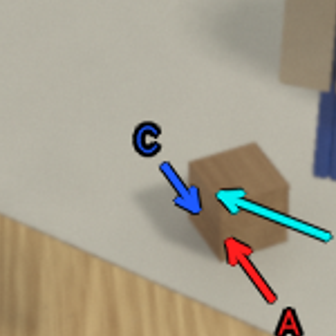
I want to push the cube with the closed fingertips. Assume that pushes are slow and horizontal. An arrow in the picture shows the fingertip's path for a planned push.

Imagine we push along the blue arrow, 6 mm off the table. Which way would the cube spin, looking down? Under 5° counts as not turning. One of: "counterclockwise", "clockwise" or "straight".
counterclockwise
